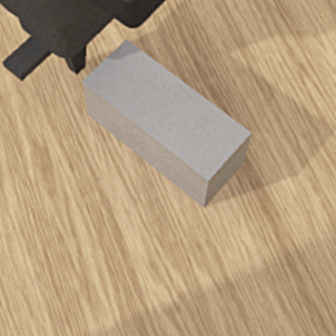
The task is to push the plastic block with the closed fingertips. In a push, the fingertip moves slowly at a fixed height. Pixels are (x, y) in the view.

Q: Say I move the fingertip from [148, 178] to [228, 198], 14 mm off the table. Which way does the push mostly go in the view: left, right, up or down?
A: right

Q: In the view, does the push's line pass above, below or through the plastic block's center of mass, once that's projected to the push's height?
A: Below it

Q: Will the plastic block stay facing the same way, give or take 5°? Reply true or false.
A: false
